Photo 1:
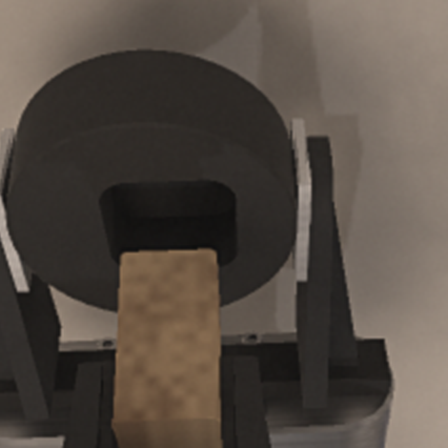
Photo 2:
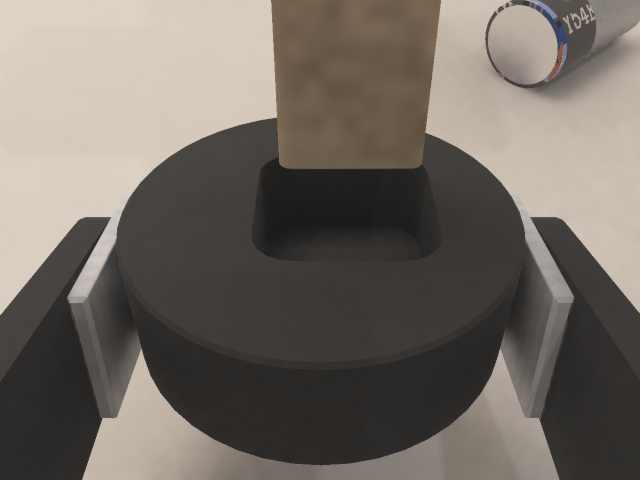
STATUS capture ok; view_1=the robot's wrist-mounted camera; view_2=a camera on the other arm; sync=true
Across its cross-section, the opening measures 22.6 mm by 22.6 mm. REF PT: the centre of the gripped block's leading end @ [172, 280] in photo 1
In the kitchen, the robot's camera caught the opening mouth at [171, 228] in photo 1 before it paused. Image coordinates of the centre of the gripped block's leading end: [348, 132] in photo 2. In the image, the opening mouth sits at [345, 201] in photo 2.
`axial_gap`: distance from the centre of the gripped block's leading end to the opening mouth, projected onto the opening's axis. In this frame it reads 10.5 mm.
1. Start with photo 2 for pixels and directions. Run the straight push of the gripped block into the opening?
Yes. It's lined up and straight, so slide it straight in.
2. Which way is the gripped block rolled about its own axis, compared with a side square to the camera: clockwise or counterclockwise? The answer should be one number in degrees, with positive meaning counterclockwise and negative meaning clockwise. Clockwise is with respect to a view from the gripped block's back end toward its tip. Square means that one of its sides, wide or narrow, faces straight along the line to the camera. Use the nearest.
+3
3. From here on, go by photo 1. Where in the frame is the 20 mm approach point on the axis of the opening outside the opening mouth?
[170, 324]
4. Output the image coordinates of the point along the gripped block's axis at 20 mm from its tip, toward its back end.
[171, 383]
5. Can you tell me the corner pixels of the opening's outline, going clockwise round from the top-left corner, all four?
[94, 183], [235, 179], [238, 267], [114, 272]
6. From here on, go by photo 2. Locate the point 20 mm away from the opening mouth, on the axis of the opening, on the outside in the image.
[349, 49]
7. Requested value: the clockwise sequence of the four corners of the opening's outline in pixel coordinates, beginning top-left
[262, 154], [423, 154], [448, 260], [247, 260]
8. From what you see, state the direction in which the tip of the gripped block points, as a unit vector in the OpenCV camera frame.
[0.00, 0.77, 0.63]
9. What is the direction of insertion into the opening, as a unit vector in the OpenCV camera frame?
[0.00, 0.77, 0.63]
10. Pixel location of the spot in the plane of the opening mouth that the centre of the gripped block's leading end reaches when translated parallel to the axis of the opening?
[346, 206]
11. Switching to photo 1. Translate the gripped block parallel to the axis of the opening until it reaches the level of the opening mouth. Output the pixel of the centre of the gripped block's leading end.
[172, 231]
